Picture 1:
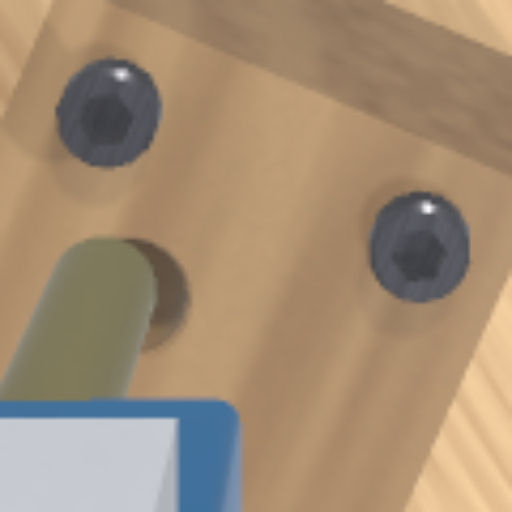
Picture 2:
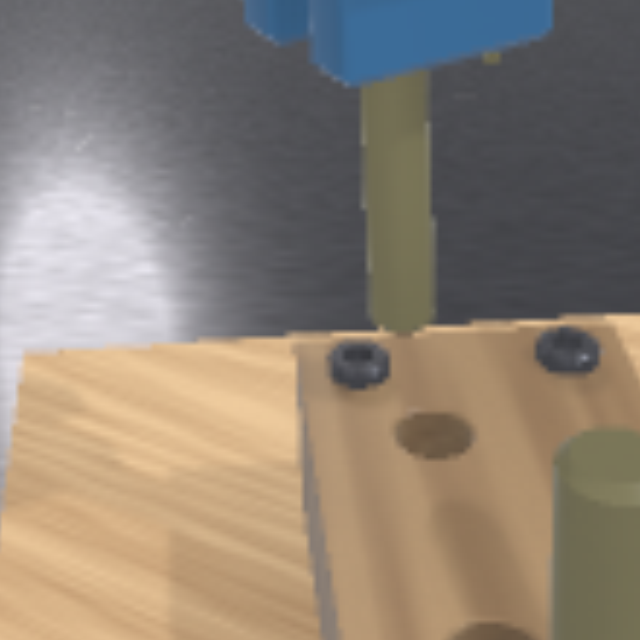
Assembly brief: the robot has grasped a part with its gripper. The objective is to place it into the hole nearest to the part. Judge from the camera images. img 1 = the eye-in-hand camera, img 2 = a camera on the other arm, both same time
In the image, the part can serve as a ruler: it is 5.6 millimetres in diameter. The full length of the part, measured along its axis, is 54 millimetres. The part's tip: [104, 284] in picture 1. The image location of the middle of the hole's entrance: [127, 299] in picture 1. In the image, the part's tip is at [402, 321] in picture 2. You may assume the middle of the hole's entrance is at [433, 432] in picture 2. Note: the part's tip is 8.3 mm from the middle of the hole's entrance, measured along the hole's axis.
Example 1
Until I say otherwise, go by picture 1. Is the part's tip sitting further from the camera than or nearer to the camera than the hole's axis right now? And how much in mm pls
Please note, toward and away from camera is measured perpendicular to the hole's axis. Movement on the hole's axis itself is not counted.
nearer, 5 mm

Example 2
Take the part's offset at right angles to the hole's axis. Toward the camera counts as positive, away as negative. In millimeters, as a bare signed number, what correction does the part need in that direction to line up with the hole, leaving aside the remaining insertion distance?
-5

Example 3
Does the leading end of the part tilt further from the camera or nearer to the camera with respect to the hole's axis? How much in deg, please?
further, 2°
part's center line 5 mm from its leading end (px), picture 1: [86, 332]
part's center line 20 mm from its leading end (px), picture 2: [394, 111]
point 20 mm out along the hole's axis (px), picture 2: [431, 231]
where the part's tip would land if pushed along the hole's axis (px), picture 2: [404, 400]
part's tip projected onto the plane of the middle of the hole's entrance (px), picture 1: [132, 210]

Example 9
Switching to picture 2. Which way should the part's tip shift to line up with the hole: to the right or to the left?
right
